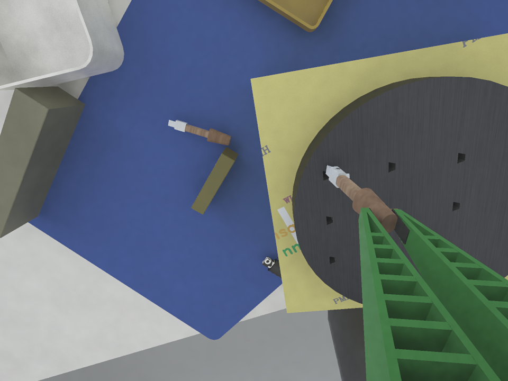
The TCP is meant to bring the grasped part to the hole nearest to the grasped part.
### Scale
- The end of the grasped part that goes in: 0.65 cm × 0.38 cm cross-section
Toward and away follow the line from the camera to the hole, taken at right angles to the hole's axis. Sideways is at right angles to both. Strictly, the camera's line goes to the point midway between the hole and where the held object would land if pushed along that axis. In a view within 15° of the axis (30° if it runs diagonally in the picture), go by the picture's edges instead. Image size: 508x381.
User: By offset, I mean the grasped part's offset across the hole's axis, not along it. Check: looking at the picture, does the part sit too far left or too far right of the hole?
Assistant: Too far right
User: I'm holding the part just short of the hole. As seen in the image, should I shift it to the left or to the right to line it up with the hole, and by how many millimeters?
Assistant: To the left, 3.6 mm
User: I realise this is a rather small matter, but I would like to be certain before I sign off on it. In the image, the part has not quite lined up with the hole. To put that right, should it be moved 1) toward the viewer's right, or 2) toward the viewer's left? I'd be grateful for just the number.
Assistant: 2
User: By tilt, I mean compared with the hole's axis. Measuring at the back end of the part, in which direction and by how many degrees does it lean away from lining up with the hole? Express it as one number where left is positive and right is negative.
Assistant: -9°
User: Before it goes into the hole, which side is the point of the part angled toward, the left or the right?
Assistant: It's angled toward the left.
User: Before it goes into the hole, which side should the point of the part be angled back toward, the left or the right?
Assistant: It should be angled back toward the right.
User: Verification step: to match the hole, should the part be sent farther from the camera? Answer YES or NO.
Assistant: YES
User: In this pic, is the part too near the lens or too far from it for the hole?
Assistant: Too near
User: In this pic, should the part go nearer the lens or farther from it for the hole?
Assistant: Farther
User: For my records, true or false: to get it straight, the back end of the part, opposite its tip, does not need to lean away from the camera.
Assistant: True
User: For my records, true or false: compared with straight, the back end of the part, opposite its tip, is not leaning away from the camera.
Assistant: False
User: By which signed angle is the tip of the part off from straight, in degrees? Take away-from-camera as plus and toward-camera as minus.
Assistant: -11°
